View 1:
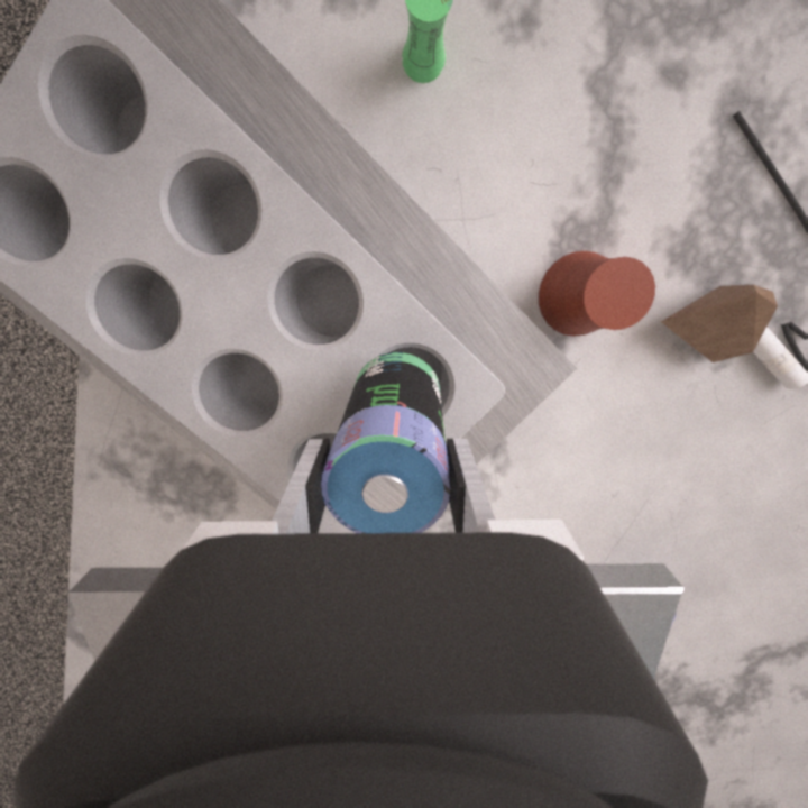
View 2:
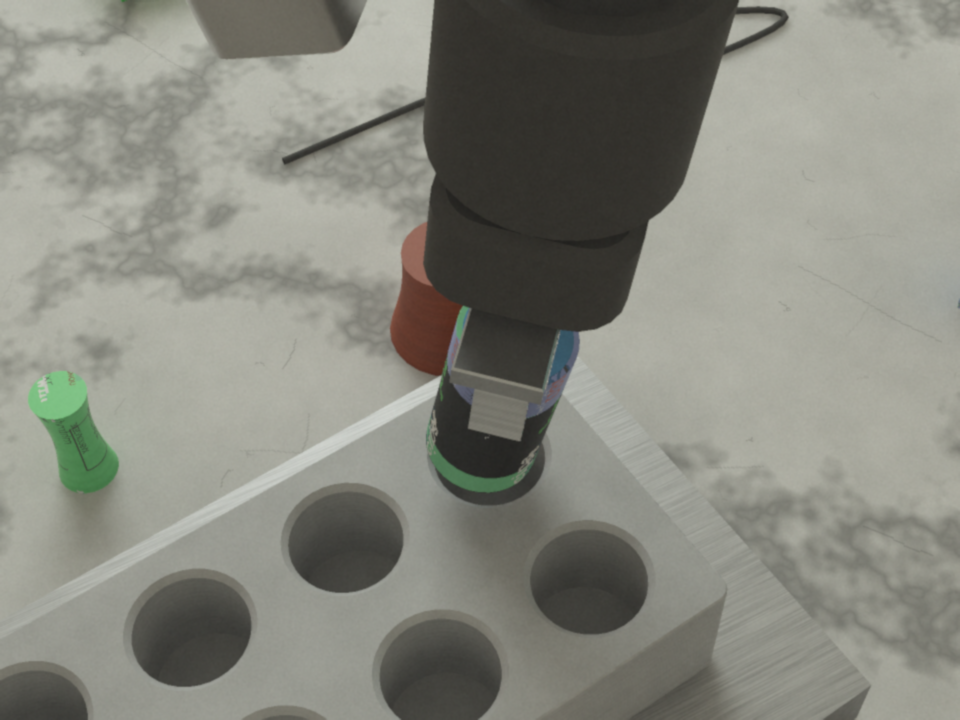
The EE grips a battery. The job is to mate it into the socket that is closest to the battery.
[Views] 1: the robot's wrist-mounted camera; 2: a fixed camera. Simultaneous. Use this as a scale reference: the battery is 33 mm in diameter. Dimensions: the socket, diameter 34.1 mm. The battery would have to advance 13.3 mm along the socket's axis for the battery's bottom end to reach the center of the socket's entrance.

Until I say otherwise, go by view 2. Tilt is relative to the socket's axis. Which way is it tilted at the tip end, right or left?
left
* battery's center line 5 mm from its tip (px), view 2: (483, 435)
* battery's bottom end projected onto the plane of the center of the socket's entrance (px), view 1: (397, 385)
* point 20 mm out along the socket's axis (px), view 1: (410, 399)
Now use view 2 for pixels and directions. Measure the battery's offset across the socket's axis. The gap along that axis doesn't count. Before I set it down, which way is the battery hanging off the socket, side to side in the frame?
Left
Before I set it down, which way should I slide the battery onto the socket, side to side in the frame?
Right
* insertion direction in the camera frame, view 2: [0.02, 0.59, 0.81]
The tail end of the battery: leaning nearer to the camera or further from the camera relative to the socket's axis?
nearer
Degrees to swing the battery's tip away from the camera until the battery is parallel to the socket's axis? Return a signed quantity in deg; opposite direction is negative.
-5
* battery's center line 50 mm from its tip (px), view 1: (388, 467)
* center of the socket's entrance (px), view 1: (409, 388)
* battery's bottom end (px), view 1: (397, 392)
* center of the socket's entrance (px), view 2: (489, 454)
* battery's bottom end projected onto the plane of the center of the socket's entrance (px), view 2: (481, 466)
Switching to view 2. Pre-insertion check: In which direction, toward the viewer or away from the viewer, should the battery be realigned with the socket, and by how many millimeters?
Away from the viewer, 4.5 mm
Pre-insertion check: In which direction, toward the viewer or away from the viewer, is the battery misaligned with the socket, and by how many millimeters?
Toward the viewer, 4.5 mm
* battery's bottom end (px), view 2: (480, 443)
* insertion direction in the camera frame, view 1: [0.00, -0.25, 0.97]
